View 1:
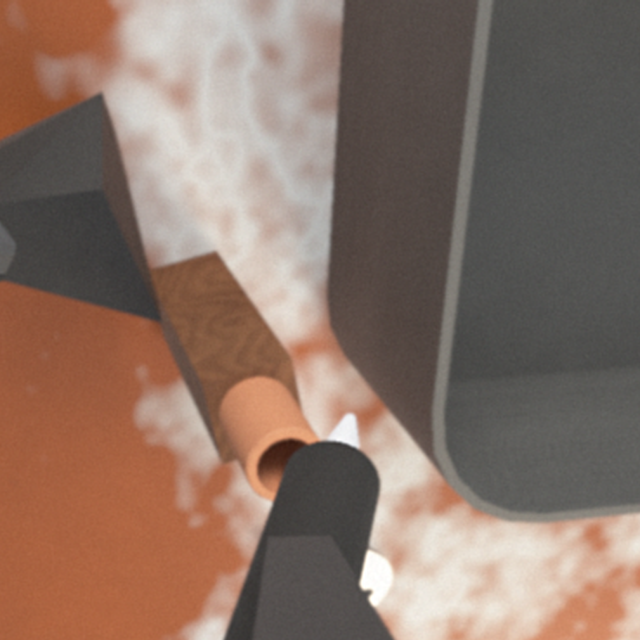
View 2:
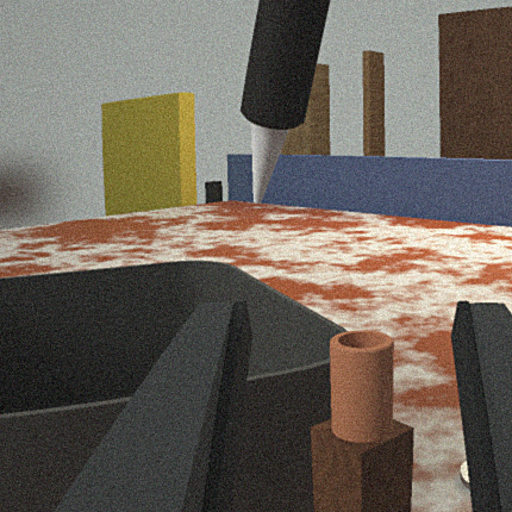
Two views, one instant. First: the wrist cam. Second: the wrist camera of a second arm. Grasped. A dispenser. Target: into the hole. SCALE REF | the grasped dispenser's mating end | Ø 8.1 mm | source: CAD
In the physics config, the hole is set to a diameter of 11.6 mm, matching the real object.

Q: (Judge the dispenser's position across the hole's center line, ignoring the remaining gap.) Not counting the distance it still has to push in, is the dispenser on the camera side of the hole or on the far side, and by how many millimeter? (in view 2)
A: On the camera side, 11.8 mm.
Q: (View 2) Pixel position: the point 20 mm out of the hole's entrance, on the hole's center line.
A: (361, 258)
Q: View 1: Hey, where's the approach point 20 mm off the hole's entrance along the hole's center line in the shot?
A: (317, 519)
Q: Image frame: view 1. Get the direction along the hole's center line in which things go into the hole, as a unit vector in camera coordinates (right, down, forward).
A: [-0.21, -0.50, 0.84]
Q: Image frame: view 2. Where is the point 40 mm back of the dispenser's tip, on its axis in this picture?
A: (292, 13)
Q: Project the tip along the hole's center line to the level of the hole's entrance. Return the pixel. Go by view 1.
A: (288, 334)
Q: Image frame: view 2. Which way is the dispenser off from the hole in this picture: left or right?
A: left
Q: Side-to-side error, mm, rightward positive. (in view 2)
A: -22.7 mm
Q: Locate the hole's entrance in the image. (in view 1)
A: (287, 466)
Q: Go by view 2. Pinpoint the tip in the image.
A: (257, 201)
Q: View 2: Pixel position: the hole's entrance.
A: (361, 339)
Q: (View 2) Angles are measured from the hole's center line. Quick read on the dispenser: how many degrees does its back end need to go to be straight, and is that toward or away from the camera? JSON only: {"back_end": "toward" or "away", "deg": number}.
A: {"back_end": "away", "deg": 22}
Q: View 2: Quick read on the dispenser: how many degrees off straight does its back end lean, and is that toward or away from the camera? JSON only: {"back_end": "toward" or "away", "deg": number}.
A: {"back_end": "toward", "deg": 22}
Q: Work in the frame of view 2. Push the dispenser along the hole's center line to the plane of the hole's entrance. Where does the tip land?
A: (263, 359)
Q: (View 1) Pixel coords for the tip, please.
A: (350, 418)
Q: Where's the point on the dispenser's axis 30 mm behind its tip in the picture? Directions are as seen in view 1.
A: (320, 523)
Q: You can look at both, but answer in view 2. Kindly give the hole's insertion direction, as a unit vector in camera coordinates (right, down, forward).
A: [0.01, 0.99, 0.13]
